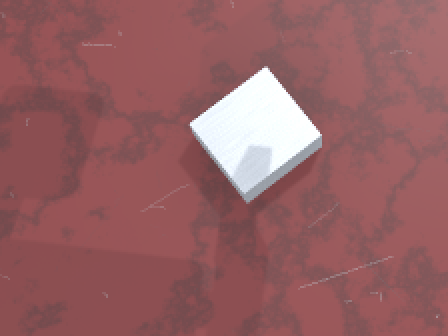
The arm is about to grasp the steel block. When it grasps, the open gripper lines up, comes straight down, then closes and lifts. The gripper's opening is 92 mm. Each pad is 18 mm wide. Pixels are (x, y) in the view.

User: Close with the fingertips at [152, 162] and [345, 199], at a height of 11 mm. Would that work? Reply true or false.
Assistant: false
